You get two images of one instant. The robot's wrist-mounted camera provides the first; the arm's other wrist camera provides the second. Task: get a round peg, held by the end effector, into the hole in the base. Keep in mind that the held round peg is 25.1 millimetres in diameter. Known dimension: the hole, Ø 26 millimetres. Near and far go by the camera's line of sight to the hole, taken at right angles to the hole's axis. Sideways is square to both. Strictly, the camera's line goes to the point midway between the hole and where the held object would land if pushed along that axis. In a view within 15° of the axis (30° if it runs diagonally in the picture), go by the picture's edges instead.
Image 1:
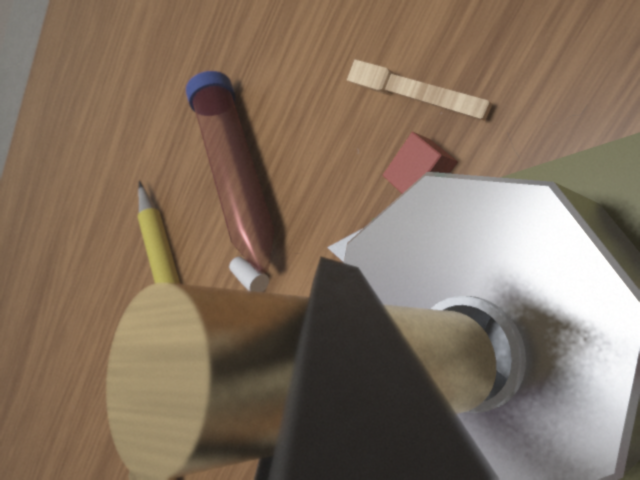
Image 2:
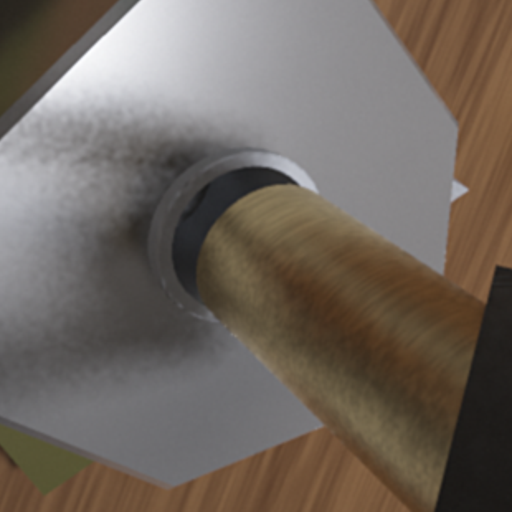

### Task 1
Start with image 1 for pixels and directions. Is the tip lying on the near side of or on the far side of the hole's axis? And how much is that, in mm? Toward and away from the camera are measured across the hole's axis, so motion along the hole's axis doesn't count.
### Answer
Near side, 0.7 mm
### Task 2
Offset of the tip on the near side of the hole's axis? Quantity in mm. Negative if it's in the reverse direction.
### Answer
0.7
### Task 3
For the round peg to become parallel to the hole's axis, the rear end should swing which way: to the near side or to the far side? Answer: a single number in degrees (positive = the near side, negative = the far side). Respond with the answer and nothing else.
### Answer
-2.6
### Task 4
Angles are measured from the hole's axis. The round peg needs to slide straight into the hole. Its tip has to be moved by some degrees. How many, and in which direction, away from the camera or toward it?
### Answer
2.6 degrees, toward the camera.
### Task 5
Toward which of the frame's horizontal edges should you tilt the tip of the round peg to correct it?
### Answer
Toward the top edge
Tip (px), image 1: (448, 360)
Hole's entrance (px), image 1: (463, 353)
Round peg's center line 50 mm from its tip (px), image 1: (316, 368)
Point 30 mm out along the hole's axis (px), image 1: (400, 364)
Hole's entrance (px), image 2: (247, 239)
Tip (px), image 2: (272, 257)
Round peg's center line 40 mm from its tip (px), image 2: (431, 385)
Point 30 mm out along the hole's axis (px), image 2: (350, 306)
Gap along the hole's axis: 10.3 mm
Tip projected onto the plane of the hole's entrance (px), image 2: (241, 237)
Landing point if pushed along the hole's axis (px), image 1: (467, 357)
